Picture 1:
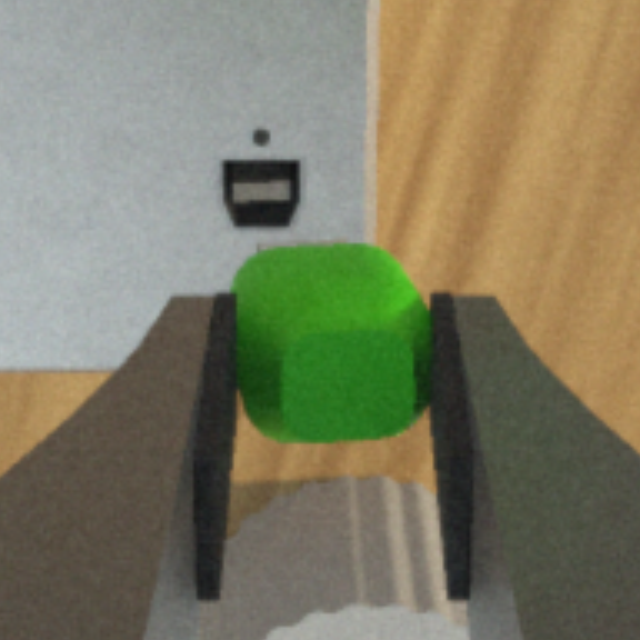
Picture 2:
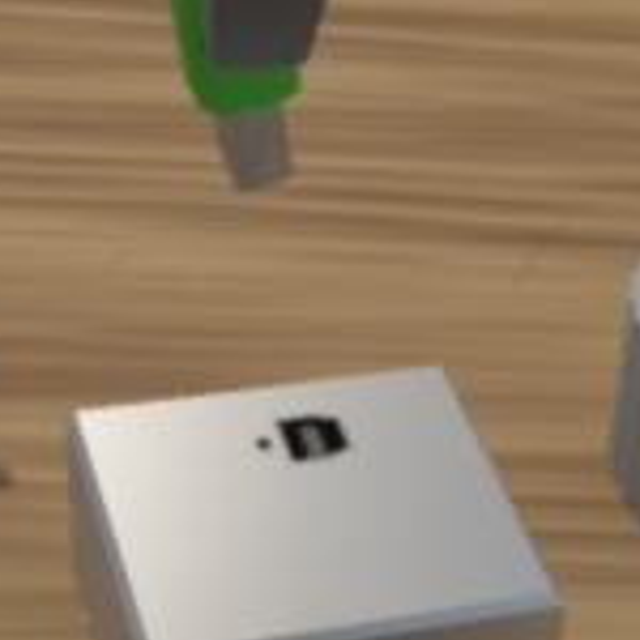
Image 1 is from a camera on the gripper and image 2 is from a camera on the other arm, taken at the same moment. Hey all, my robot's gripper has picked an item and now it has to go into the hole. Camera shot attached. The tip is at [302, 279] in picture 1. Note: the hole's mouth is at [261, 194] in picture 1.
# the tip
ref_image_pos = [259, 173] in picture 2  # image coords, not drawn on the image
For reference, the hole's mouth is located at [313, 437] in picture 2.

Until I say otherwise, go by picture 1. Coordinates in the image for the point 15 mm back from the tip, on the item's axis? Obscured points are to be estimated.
[322, 328]

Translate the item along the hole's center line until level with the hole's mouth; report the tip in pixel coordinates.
[296, 134]

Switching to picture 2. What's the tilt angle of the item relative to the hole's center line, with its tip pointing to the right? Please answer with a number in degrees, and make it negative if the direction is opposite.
+10

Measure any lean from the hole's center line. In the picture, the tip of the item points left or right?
right

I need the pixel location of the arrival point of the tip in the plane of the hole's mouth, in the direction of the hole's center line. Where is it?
[254, 426]

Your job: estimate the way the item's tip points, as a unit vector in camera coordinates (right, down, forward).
[0.08, 0.78, 0.62]

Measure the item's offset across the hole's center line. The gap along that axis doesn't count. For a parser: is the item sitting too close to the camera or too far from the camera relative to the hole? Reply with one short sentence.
It is too far from the camera.

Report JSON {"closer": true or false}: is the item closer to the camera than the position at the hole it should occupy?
{"closer": false}

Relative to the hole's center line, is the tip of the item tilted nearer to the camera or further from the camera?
nearer

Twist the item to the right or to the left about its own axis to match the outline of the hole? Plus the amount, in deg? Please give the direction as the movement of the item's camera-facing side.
left, 1 deg

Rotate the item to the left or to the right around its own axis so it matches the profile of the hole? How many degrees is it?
left, 1 deg

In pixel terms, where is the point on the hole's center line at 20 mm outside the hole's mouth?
[319, 314]

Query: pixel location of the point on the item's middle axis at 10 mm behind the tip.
[246, 99]

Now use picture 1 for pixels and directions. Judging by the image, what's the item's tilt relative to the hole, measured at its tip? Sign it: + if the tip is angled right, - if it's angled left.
-6°

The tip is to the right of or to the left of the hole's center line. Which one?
right

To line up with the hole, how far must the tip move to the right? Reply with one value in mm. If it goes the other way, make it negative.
-4
